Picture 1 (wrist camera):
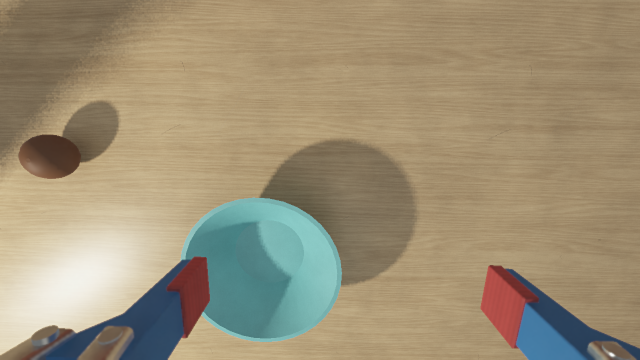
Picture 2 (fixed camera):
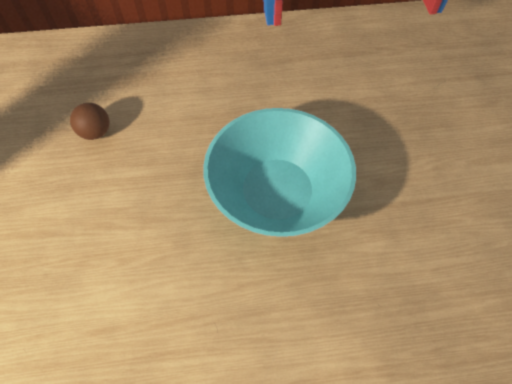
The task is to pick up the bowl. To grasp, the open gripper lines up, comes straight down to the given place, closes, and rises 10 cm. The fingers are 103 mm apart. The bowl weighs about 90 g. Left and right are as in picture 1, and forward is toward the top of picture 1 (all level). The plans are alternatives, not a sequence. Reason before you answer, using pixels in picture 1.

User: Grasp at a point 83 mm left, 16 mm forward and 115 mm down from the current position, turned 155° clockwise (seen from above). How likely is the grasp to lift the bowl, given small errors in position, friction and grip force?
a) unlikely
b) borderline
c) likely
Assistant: Open fingertips: (170, 199) and (287, 147)
Their height above the table: 20 mm
Way in: clear.
Between the pads: nothing. They close 9 mm to the side of it.
Answer: a

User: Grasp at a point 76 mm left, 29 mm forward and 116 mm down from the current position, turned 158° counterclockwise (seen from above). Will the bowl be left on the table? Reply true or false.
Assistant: Open fingertips: (170, 130) and (298, 183)
Their height above the table: 19 mm
Way in: clear.
Between the pads: nothing. They close 4 mm to the side of it.
Answer: true
